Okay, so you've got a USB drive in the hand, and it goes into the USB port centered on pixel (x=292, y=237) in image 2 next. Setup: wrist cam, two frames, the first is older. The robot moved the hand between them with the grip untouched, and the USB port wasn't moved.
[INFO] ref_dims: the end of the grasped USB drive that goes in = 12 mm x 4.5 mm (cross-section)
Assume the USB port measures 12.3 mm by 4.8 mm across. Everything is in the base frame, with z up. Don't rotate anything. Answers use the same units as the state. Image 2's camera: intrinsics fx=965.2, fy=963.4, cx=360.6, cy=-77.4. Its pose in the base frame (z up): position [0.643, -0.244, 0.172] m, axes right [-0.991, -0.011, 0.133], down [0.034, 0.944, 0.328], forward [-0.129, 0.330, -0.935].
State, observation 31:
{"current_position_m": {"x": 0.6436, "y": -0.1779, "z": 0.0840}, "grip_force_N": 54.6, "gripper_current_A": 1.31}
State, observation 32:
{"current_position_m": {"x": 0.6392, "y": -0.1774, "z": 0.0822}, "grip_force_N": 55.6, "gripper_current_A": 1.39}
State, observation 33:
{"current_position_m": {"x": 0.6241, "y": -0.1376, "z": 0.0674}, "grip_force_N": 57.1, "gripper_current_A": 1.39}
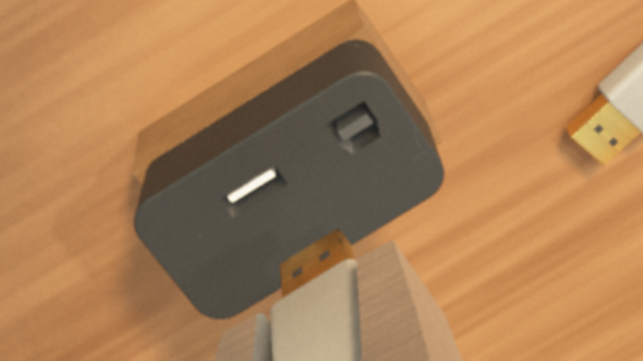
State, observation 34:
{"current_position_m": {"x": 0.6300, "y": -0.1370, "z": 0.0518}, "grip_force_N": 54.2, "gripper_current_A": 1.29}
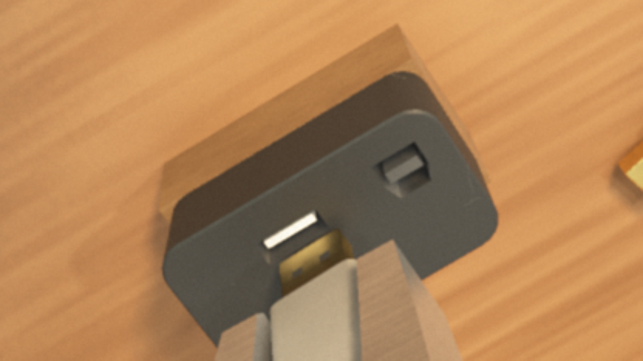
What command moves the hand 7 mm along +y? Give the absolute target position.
{"x": 0.6300, "y": -0.1300, "z": 0.0518}
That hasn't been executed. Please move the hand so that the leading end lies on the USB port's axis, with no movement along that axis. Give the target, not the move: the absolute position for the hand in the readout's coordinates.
{"x": 0.6337, "y": -0.1390, "z": 0.0514}
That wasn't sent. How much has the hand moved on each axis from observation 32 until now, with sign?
{"x": -0.0092, "y": 0.0404, "z": -0.0304}
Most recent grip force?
54.2 N
